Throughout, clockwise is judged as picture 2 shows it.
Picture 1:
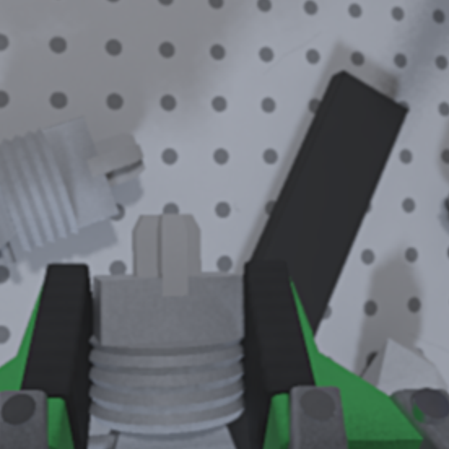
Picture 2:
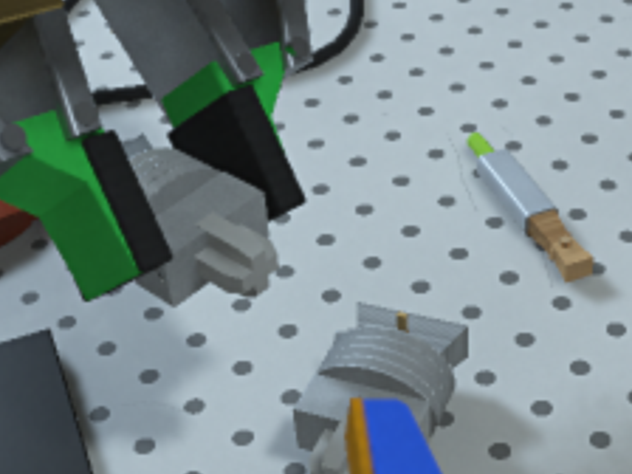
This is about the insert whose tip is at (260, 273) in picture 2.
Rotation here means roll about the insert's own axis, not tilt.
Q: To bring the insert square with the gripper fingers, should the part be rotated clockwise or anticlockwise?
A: clockwise
